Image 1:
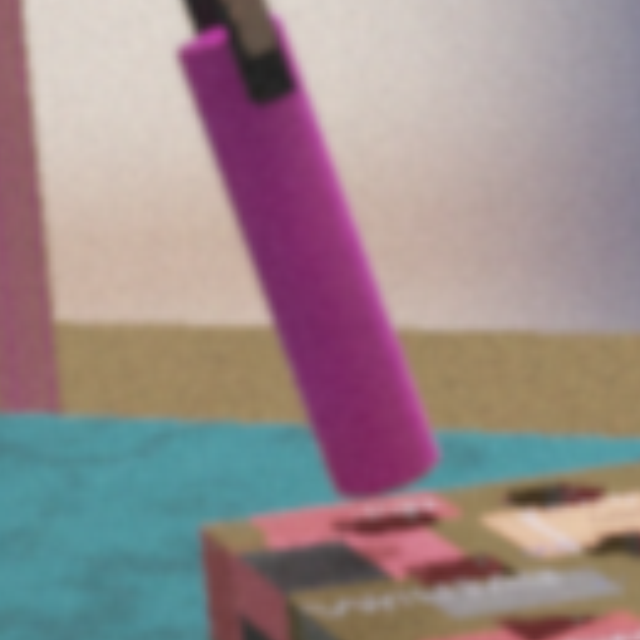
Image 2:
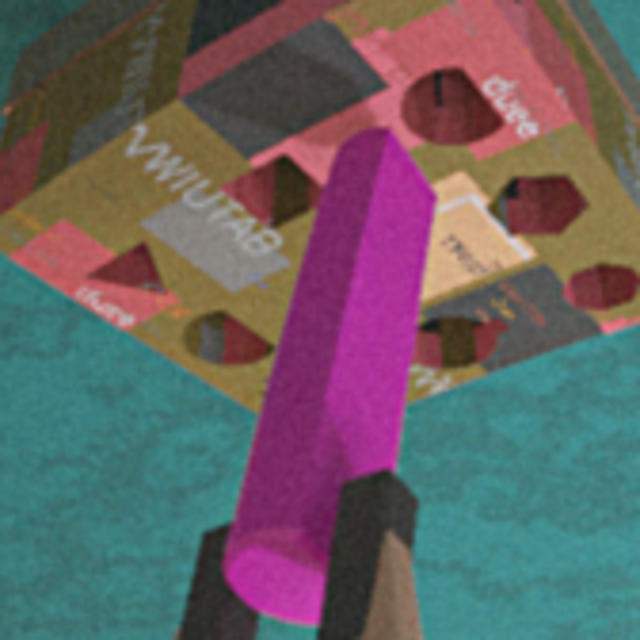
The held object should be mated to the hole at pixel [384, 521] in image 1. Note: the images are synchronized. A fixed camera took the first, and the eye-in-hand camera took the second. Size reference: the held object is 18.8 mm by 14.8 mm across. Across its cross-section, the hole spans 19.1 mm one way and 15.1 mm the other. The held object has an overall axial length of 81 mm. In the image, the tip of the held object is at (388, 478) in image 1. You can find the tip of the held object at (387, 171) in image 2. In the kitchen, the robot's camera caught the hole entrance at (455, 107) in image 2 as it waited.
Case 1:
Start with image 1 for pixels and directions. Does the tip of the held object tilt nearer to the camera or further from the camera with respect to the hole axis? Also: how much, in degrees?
Further, 4.4 degrees

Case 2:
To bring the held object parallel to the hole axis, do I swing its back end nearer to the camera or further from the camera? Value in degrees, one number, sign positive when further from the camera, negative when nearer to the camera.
+4.4

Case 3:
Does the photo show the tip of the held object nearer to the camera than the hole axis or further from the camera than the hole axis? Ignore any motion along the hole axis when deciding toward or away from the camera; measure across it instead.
Nearer

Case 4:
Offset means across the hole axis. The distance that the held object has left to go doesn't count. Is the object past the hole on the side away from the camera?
No

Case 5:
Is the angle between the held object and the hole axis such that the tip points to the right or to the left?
Right

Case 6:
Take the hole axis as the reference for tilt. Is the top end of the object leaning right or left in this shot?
Left.

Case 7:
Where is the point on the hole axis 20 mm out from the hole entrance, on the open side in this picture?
(374, 408)

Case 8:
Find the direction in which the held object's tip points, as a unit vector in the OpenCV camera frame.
[0.34, 0.93, 0.12]

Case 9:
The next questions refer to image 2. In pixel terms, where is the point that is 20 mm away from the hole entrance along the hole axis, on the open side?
(461, 194)

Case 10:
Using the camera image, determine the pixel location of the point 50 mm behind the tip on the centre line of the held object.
(339, 386)

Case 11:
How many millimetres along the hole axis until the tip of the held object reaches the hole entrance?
10 mm

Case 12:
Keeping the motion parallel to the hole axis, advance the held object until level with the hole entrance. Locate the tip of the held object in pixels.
(387, 127)

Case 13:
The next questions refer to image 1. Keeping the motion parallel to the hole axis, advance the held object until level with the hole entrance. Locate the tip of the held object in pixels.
(393, 538)

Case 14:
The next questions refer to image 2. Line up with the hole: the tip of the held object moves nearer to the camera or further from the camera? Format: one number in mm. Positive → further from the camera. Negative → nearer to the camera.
-4

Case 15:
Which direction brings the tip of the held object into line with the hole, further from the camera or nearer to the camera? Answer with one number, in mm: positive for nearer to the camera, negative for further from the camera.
+4
